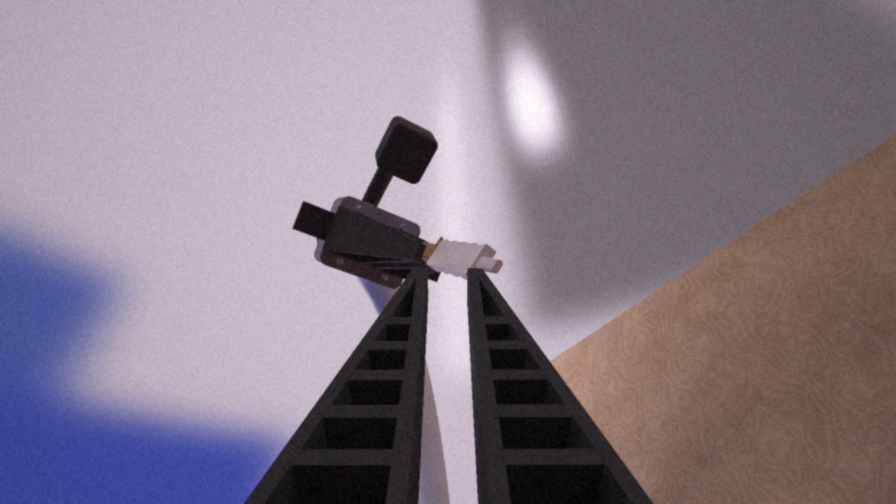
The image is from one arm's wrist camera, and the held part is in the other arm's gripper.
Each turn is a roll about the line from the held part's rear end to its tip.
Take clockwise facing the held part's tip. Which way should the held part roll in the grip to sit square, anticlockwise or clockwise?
Anticlockwise
